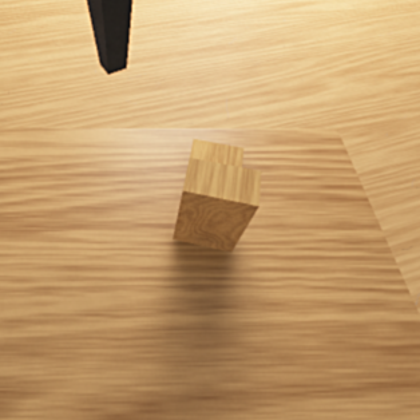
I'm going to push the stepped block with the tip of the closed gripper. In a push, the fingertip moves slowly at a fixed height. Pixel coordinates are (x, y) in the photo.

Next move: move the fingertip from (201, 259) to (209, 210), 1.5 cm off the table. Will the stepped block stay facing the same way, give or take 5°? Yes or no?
Yes
